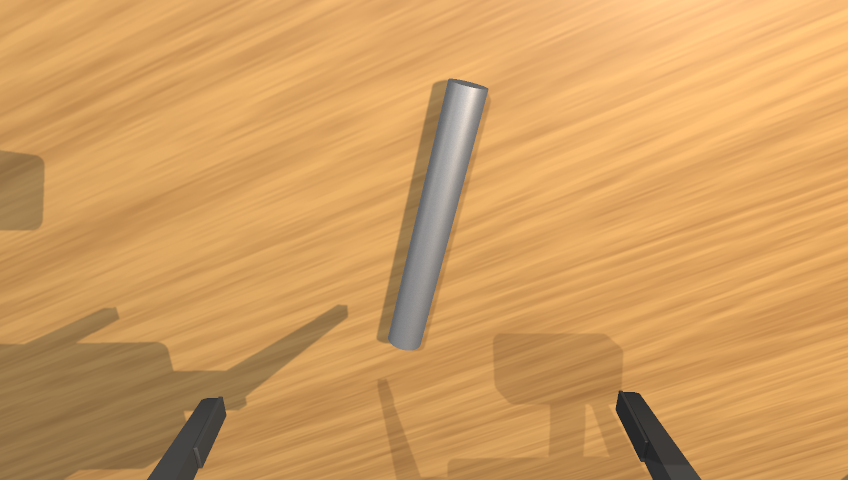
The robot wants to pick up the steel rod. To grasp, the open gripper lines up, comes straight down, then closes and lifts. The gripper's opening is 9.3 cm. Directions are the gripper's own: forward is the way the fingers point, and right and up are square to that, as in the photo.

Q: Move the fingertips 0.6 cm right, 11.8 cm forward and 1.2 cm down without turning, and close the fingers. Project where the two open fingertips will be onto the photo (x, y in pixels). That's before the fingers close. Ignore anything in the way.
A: (328, 243) and (535, 240)

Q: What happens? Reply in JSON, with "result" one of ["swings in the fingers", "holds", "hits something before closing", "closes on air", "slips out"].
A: {"result": "closes on air"}

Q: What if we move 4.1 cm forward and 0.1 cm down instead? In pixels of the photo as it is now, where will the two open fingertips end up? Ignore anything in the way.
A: (269, 314) and (570, 310)

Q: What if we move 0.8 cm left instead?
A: (192, 406) and (584, 400)

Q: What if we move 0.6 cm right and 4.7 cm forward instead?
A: (293, 301) and (584, 298)
